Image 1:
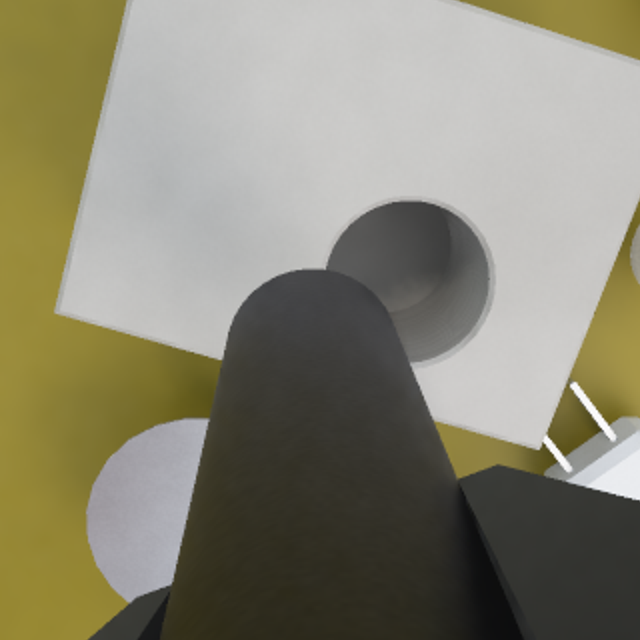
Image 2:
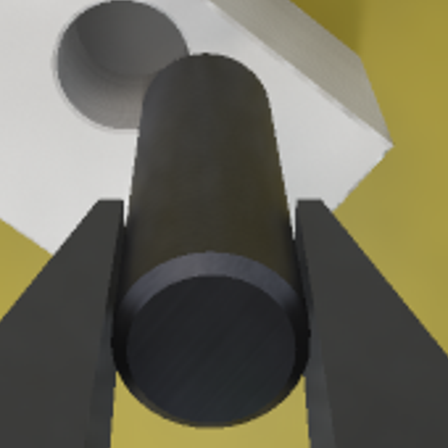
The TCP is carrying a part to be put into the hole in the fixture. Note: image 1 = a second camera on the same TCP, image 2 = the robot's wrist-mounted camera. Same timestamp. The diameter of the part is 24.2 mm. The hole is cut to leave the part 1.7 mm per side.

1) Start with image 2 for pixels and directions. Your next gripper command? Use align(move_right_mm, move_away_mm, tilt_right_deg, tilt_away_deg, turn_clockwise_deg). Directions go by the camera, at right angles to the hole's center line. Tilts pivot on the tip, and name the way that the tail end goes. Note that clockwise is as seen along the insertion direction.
align(-17.0, 0.2, 0, 1, 0)
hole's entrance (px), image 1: (407, 285)
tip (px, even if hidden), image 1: (311, 349)
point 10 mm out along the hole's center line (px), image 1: (415, 298)
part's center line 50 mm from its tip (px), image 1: (325, 506)
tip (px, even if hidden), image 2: (206, 113)
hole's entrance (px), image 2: (123, 67)
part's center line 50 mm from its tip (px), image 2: (208, 215)
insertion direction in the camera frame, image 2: [0.00, -0.42, 0.91]
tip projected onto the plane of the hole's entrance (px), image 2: (206, 76)
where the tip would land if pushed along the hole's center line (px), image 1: (308, 312)
